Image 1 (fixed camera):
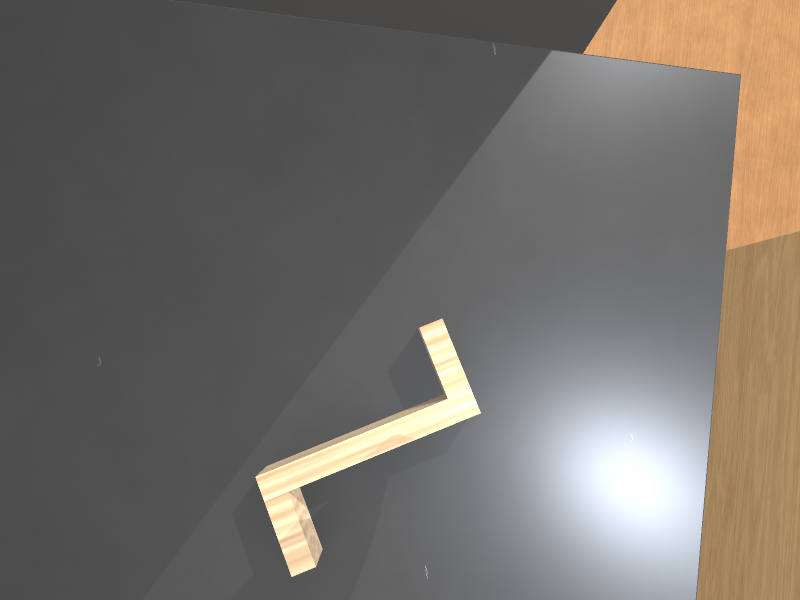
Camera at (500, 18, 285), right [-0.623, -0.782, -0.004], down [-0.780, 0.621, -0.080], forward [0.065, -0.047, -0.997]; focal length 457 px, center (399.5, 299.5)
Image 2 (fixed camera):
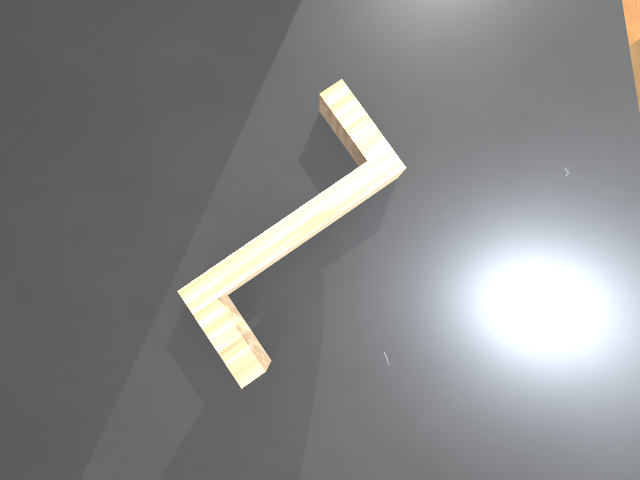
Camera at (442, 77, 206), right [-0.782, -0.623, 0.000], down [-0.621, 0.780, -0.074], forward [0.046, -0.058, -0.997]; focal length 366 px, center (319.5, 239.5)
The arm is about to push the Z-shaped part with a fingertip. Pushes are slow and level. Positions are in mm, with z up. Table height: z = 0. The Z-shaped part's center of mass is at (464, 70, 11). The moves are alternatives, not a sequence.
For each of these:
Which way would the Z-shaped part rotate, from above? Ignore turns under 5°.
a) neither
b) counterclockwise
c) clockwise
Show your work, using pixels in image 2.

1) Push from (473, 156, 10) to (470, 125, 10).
Center of mass: (294, 230)
Path: (179, 348) to (221, 304)
Looking along the push, its line passes 1 mm left of the center of mass.
That leaves almost no lever to turn it.
Answer: a

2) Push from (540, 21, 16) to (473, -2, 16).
Center of mass: (294, 230)
Path: (242, 73) to (366, 115)
Looking along the push, its line passes 71 mm left of the center of mass.
Pushing on the left turns it clockwise.
Answer: c

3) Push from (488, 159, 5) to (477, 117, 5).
Center of mass: (294, 230)
Path: (158, 332) to (224, 284)
The line of the push goes through the center of mass.
That leaves almost no lever to turn it.
Answer: a

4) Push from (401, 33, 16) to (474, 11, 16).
Center of mass: (294, 230)
Path: (434, 249) to (349, 131)
Looking along the push, its line passes 54 mm right of the center of mass.
Pushing on the right turns it counterclockwise.
Answer: b

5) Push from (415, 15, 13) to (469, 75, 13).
Center of mass: (294, 230)
Path: (430, 207) to (282, 232)
The line of the push goes through the center of mass.
The fingertip meets that side 65° from head-on, so it slides along it, and the force ends up right of the center of mass.
That turns it counterclockwise.
Answer: b
